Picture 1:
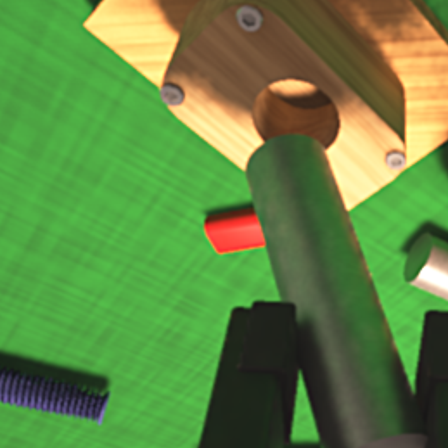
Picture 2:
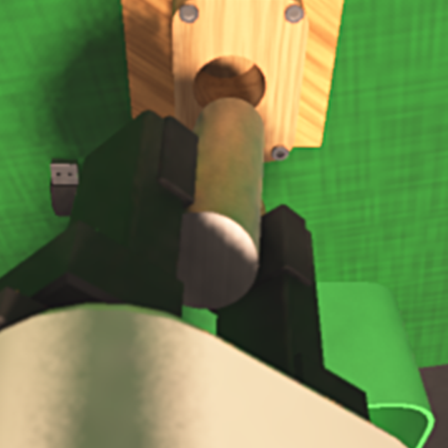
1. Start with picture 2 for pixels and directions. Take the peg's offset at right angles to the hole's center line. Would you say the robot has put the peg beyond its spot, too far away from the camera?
Yes
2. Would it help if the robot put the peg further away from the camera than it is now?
No
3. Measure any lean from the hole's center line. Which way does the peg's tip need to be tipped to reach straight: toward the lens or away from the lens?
Toward the lens, by 19.8°.
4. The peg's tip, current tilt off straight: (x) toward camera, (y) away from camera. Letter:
y
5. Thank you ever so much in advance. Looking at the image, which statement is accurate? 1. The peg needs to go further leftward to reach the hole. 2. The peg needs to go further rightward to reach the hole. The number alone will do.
2
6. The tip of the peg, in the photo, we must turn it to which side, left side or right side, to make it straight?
left
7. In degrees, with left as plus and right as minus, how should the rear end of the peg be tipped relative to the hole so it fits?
-5.4°
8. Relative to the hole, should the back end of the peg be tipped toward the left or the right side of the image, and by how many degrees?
Toward the right side, 5.4 degrees
